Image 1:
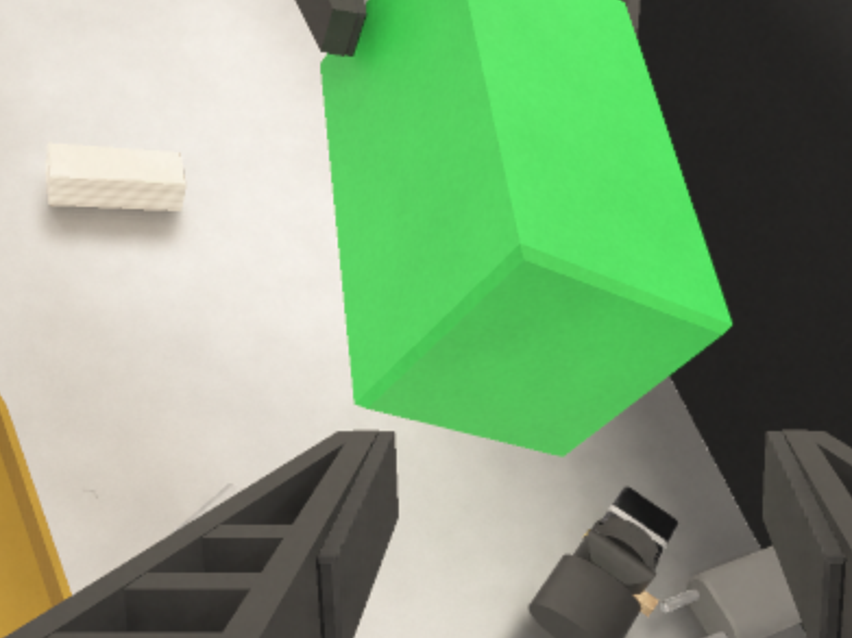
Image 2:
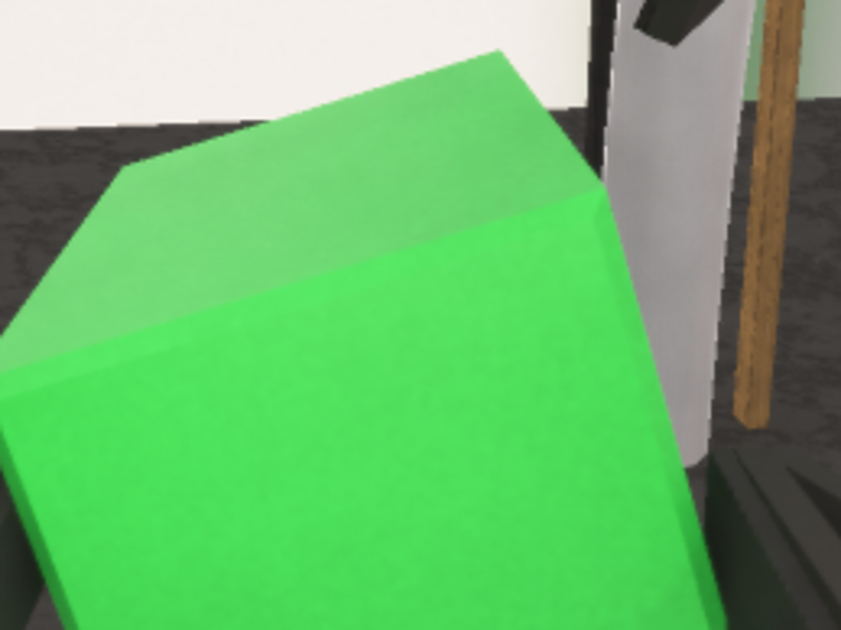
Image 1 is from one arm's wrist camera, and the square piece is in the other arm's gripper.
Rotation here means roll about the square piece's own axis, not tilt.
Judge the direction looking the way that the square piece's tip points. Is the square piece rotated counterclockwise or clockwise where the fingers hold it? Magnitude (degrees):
counterclockwise, 17°

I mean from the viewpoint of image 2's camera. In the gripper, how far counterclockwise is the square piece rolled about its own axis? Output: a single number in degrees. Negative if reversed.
17

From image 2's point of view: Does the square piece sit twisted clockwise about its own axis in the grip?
no

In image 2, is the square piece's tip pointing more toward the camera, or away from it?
away

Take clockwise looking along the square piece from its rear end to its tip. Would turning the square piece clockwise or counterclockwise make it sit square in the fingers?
clockwise
